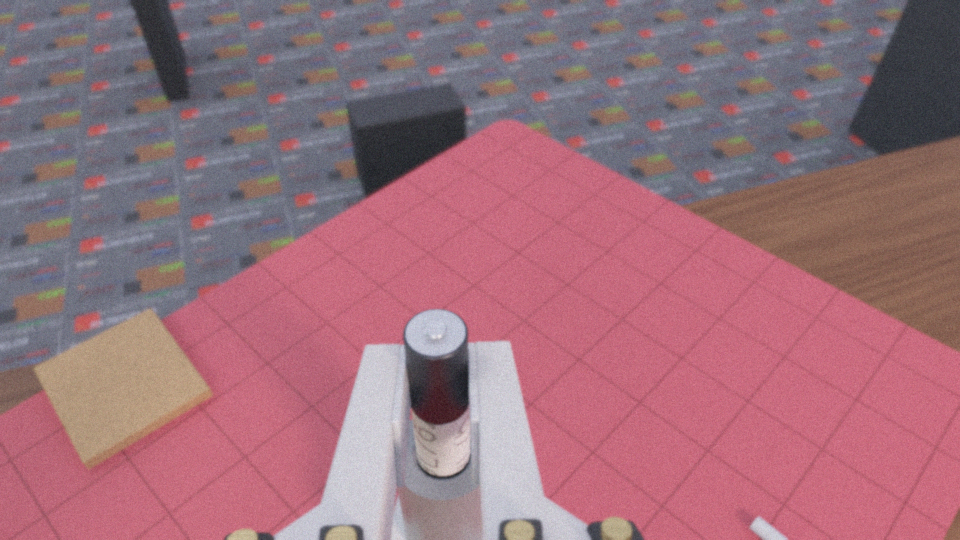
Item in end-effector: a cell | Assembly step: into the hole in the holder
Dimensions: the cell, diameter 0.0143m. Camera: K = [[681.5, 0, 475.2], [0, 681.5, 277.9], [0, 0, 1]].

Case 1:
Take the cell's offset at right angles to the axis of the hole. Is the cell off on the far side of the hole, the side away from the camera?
No
